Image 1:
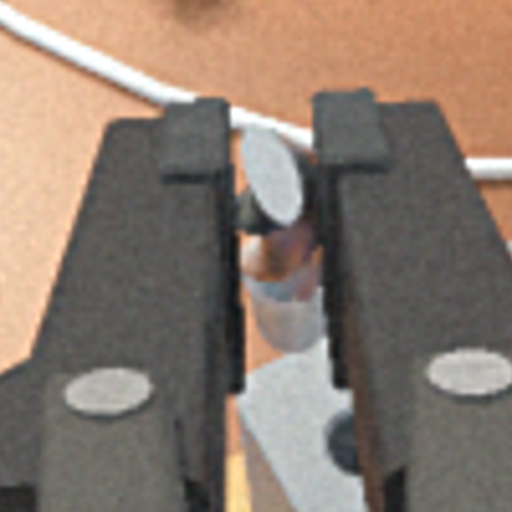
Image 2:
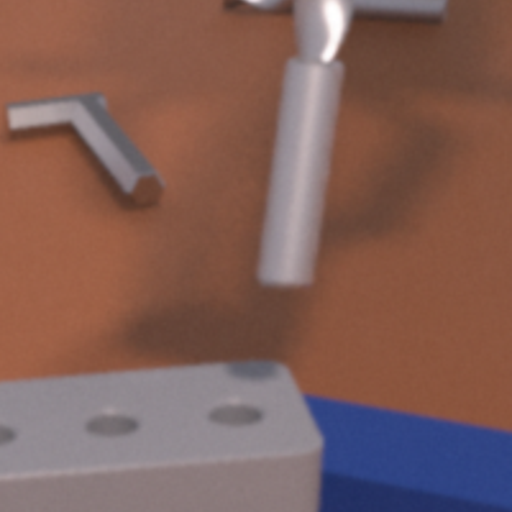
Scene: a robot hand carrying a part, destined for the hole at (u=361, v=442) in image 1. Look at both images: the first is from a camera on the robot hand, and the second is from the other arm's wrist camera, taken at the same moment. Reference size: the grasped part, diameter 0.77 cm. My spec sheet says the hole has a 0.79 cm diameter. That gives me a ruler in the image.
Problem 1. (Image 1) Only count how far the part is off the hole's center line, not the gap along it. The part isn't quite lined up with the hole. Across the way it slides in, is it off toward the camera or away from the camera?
away
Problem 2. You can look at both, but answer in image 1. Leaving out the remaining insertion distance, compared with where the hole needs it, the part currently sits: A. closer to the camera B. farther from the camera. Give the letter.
B
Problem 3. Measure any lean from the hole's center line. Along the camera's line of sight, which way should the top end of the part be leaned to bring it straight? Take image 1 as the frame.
Away from the camera
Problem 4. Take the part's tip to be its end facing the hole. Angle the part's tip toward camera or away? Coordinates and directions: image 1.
toward
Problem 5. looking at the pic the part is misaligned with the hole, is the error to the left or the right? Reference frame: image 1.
to the left
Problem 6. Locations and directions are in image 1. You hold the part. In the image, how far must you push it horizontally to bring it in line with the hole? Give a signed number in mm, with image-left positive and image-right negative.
-7.3 mm
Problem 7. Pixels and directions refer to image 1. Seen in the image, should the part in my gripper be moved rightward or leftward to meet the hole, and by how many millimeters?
Rightward, 7.3 mm
